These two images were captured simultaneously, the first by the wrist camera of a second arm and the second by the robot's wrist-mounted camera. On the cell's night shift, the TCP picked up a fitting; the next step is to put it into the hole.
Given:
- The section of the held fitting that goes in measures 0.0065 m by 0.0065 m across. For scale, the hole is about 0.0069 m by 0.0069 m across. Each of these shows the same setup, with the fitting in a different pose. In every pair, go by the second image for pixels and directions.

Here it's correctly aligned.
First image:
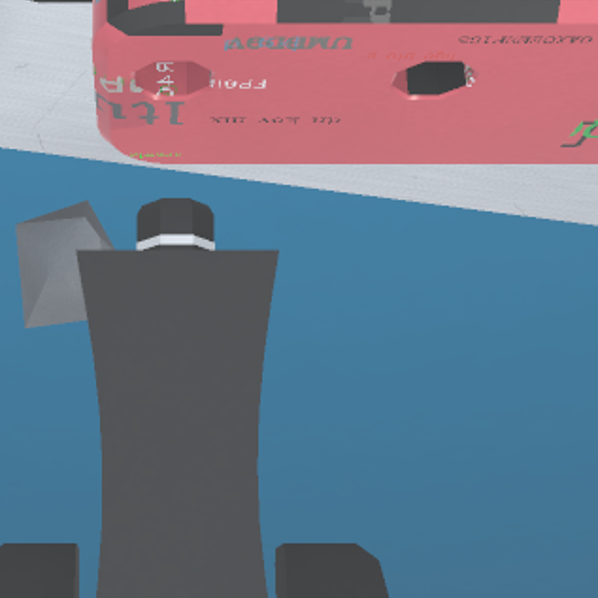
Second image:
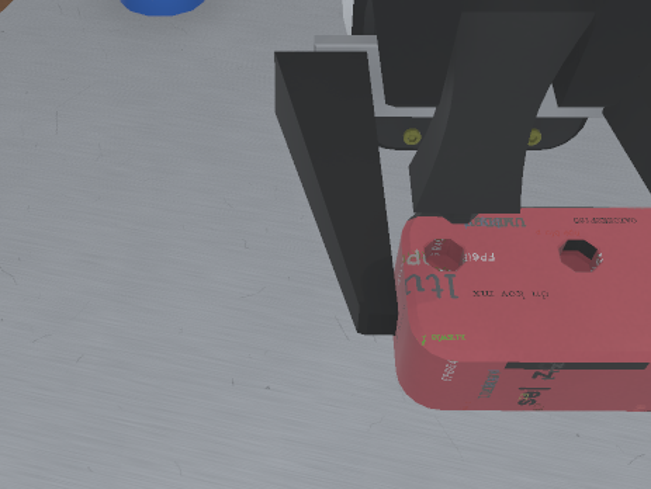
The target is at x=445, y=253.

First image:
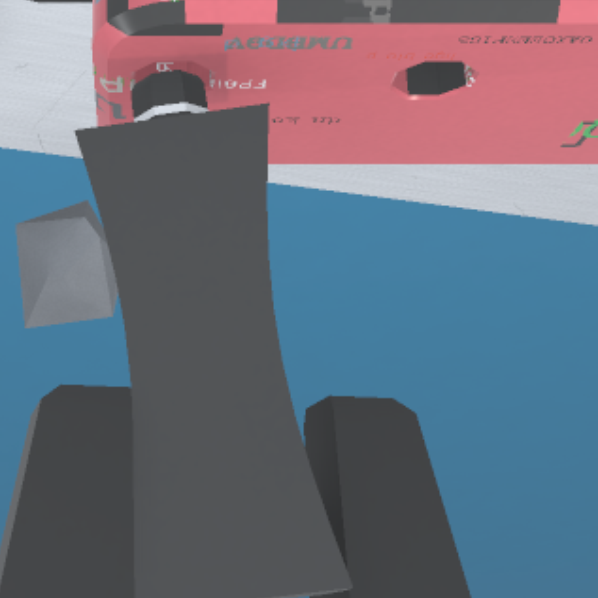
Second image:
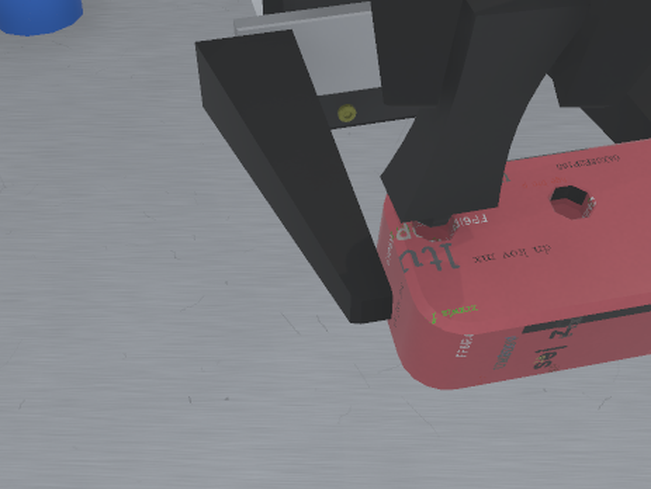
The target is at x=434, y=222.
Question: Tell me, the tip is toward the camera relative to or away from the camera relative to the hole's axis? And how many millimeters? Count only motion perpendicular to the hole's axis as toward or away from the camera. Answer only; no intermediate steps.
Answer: 0.8 mm away
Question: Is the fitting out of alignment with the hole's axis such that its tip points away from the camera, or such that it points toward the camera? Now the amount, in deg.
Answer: 3.1° toward
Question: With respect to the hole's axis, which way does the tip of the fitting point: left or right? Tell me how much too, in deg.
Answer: 5.6° left
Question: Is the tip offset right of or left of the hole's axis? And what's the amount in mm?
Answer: 1.1 mm left
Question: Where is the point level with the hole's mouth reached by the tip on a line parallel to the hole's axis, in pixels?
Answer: x=429, y=217
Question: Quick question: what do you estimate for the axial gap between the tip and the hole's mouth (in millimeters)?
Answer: 1.2

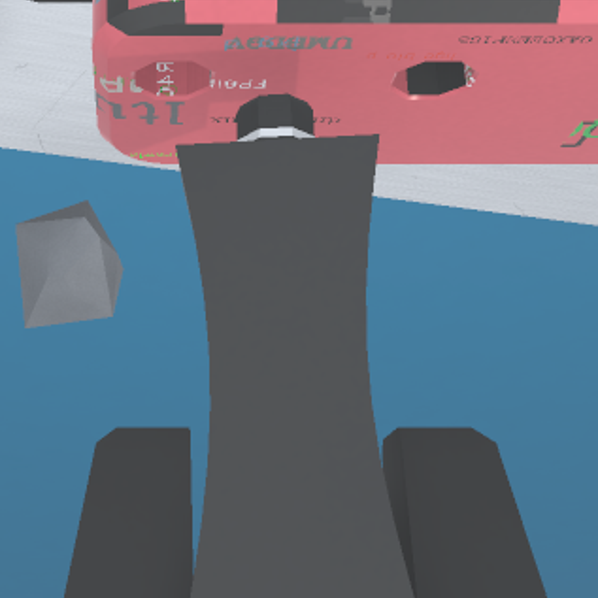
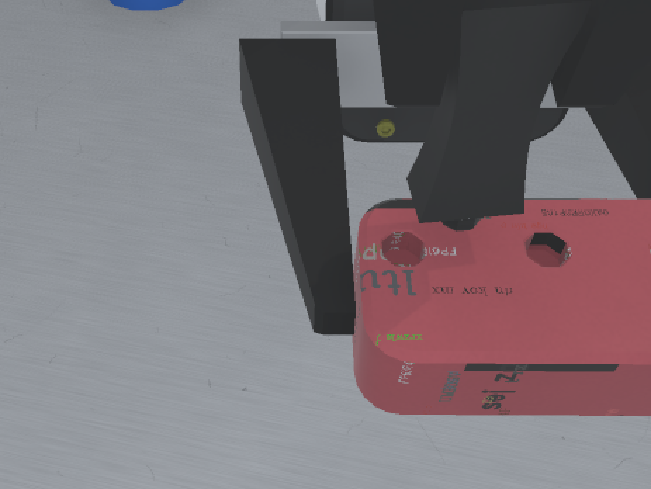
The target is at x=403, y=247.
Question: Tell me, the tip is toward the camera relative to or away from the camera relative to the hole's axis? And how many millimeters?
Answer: 5.3 mm away
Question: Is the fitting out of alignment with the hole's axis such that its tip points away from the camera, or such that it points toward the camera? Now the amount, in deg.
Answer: 2.9° toward
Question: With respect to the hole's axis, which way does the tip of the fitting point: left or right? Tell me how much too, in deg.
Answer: 1.1° right
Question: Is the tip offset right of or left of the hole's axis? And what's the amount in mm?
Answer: 7.4 mm right
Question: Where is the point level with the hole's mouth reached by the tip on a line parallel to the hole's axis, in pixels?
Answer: x=454, y=233
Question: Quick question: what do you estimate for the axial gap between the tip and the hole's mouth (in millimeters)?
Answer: 4.5
